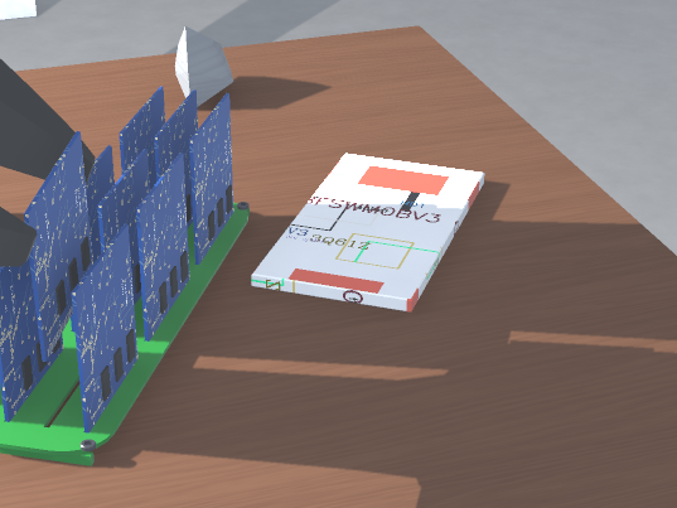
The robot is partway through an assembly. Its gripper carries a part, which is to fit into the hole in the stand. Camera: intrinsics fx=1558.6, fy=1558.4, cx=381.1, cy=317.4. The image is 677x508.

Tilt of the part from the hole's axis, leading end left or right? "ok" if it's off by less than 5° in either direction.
ok

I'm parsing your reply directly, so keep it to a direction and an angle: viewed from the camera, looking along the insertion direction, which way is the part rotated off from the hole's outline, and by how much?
counterclockwise 2°

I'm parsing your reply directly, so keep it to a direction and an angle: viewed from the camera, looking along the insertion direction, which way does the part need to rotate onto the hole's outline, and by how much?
clockwise 2°

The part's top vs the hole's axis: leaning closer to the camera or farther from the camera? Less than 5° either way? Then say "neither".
closer

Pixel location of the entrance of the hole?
[73, 388]

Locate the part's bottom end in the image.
[69, 316]

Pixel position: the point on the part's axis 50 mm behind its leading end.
[57, 208]

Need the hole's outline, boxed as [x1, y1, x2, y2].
[43, 351, 101, 427]

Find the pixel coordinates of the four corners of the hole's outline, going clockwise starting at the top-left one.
[96, 351], [101, 352], [49, 427], [43, 426]

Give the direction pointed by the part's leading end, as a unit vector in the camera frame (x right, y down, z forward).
[-0.04, 0.78, 0.62]

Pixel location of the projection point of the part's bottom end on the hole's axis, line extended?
[66, 318]

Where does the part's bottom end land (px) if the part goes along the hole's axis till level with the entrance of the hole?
[75, 386]
